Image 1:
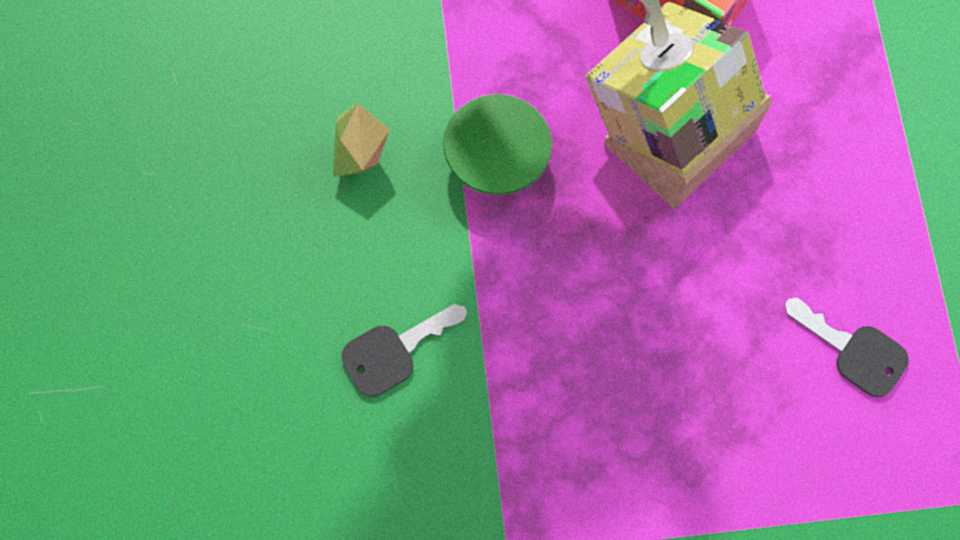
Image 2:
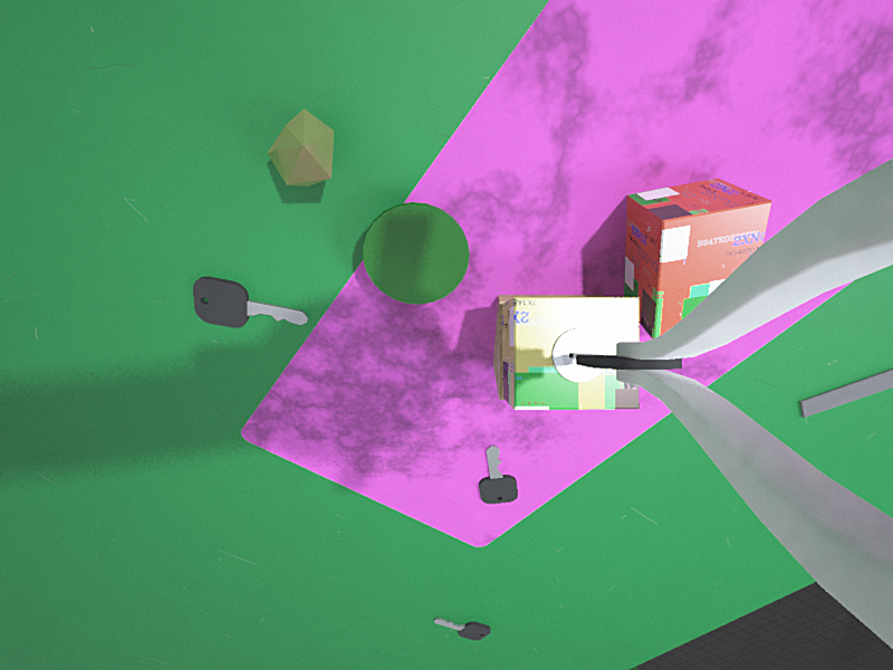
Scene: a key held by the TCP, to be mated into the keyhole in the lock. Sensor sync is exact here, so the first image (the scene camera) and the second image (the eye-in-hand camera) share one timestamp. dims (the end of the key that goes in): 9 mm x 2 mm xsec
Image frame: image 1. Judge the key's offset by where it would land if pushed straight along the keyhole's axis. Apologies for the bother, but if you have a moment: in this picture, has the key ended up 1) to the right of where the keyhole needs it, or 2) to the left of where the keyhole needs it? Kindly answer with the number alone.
2
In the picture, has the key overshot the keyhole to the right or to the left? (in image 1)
It has overshot to the left.
